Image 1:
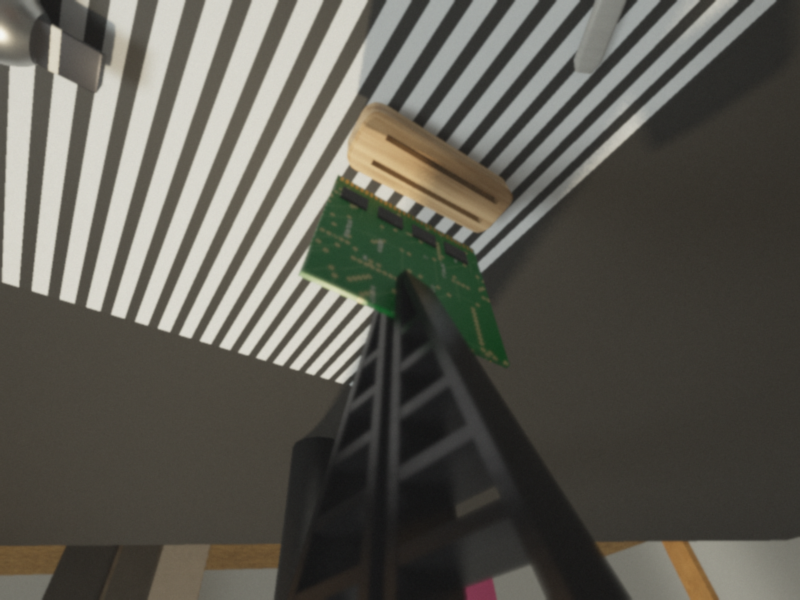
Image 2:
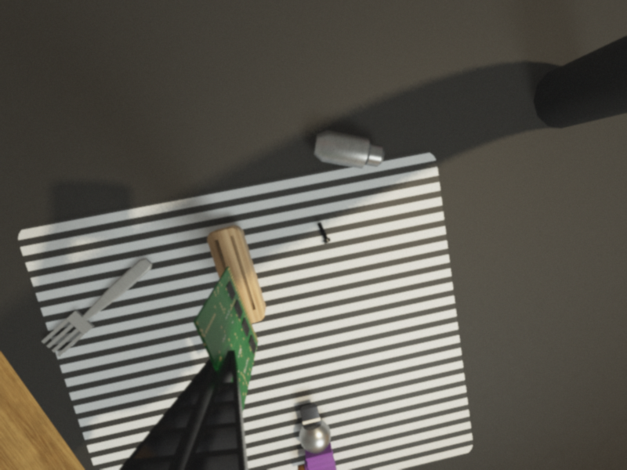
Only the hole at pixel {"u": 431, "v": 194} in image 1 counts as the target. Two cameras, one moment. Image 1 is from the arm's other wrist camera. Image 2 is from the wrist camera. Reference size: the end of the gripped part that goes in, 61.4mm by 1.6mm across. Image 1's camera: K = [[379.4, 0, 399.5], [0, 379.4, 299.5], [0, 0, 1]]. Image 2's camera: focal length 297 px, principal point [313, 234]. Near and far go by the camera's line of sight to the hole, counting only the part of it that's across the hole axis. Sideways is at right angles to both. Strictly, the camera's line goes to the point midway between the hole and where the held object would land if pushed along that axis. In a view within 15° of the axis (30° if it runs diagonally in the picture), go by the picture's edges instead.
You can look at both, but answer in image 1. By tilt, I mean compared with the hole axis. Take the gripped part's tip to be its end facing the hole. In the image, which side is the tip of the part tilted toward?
Right
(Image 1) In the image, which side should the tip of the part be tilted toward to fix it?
Left
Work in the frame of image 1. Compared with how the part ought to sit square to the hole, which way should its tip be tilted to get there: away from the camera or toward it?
Toward it
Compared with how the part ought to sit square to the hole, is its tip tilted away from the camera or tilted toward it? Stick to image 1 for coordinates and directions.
Away from the camera
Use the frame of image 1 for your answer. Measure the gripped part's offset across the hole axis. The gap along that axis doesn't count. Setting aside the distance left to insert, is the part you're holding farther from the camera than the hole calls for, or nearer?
Nearer
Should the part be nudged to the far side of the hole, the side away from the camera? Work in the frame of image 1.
Yes
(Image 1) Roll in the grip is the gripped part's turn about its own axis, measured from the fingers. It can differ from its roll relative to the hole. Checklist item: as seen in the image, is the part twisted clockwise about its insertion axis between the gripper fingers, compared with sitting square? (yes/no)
No
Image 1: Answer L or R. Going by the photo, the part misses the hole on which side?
L
